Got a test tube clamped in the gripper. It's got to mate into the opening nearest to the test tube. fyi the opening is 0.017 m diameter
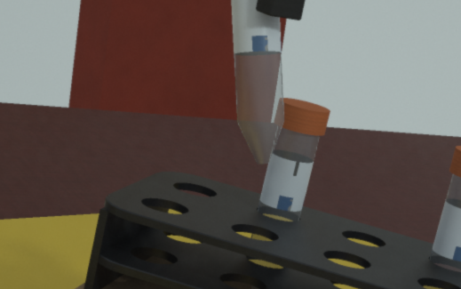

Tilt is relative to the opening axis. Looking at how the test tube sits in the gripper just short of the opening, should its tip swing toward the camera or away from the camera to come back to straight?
Its tip should swing 11° away from the camera.
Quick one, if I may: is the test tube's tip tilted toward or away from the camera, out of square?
Toward
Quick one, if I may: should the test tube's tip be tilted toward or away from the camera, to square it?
Away
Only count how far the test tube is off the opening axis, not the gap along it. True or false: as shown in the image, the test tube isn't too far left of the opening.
False
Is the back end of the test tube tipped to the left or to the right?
left
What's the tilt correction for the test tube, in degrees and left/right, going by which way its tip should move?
16° left
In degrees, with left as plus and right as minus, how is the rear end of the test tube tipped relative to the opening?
+16°
